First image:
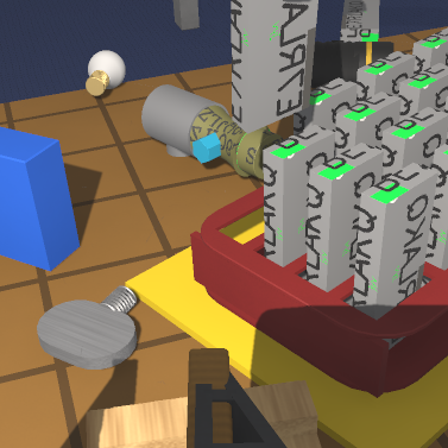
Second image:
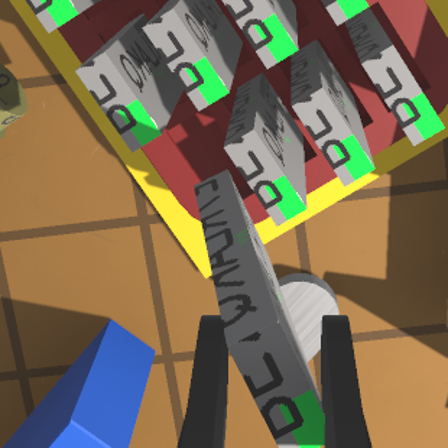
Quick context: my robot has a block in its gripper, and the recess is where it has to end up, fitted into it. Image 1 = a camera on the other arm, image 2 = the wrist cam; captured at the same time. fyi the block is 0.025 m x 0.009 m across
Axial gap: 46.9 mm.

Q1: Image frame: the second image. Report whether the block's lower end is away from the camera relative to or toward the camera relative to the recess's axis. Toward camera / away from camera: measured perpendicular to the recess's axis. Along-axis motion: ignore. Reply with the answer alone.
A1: toward
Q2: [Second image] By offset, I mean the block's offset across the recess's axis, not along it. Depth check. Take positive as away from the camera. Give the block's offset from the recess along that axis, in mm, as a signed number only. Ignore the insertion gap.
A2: -4.8
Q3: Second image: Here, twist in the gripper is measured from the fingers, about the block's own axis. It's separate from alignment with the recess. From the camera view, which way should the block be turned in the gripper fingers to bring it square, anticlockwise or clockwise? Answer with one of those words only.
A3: clockwise
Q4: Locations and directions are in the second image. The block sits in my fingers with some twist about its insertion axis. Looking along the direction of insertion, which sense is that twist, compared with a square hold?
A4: Counterclockwise
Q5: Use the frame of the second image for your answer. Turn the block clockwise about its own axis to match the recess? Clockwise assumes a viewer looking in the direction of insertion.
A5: no
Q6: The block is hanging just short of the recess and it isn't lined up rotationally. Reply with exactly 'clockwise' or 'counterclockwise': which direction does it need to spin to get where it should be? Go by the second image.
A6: counterclockwise
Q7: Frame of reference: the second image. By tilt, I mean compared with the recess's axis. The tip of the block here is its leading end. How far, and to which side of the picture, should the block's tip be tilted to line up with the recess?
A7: 12° to the right
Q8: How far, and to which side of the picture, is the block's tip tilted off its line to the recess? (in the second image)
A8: 12° to the left
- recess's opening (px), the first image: [258, 219]
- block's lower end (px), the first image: [270, 113]
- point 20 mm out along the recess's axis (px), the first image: [257, 173]
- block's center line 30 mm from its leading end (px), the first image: [274, 31]
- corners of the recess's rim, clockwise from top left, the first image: [215, 228], [272, 197], [301, 211], [242, 244]
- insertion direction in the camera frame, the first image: [0.06, 0.79, 0.61]
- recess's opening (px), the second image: [214, 160]
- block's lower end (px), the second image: [231, 220]
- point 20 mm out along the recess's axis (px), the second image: [207, 187]
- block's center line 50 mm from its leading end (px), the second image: [268, 345]
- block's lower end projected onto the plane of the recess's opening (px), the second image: [242, 151]
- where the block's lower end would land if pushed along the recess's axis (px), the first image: [271, 231]
